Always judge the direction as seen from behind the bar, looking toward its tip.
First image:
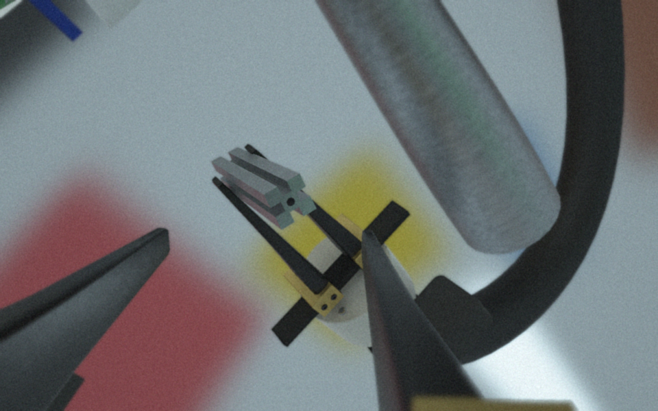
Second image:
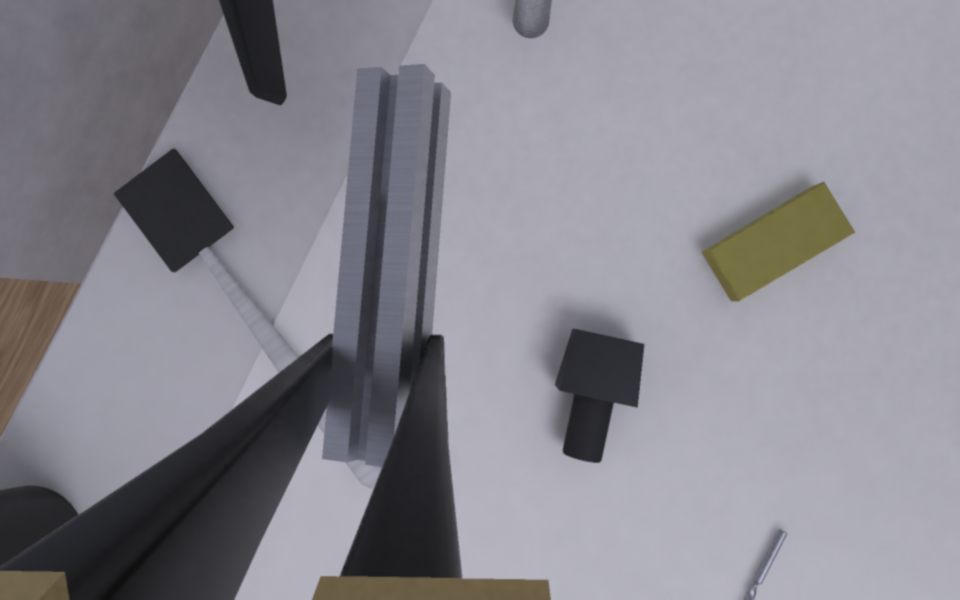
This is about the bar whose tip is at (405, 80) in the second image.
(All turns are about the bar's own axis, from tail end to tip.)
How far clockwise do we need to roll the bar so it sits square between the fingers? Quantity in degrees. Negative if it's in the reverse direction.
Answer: 18

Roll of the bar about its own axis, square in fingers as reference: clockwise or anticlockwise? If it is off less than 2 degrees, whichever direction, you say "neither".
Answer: anticlockwise
